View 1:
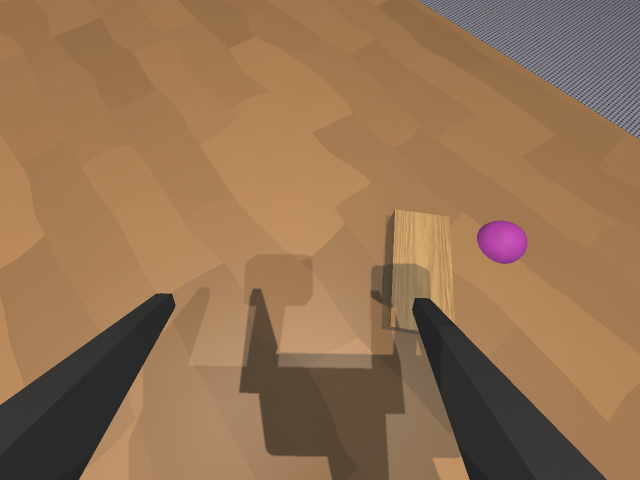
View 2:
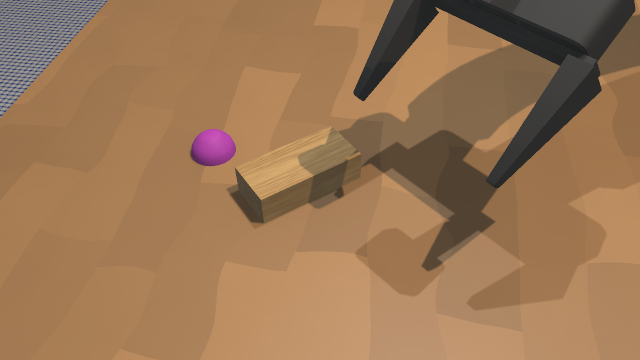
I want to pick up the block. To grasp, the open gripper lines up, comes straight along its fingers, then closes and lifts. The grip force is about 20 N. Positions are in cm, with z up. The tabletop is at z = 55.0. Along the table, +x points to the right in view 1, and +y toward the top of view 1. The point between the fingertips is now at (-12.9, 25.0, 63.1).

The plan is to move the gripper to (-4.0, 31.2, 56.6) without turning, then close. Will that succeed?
Yes.

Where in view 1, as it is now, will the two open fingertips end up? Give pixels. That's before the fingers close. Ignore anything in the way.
(348, 233) and (486, 236)
